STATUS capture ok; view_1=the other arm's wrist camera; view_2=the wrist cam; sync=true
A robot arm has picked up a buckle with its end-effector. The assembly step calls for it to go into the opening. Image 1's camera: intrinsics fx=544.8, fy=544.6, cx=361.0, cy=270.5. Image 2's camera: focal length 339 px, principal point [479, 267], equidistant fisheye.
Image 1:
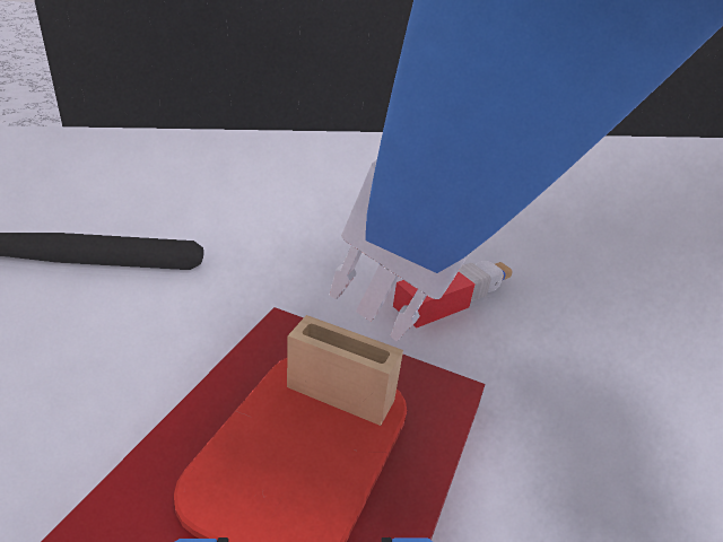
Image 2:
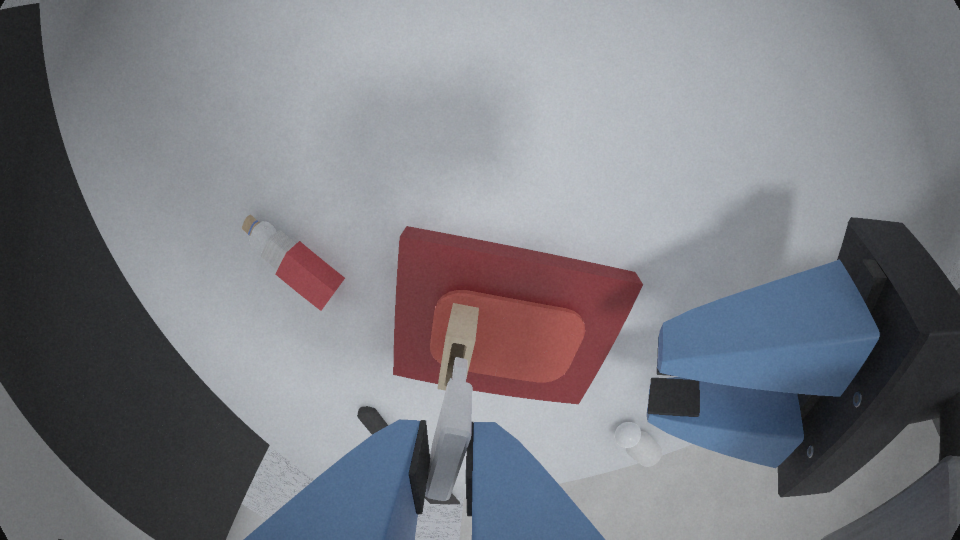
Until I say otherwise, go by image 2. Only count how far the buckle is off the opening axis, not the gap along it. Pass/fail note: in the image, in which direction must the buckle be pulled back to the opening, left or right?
Left
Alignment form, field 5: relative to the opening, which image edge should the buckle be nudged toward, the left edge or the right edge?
Left edge
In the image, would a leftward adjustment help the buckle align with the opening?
Yes
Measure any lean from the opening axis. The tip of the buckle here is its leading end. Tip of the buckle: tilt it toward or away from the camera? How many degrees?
Toward, 17°
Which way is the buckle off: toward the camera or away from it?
Toward the camera, 5.3 mm.
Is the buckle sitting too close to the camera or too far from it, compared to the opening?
Too close
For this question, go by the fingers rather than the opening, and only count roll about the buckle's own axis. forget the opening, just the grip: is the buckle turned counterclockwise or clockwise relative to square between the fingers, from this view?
clockwise
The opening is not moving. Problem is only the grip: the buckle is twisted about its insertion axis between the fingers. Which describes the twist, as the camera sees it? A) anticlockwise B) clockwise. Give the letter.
B
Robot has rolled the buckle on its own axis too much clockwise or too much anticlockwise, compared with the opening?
clockwise
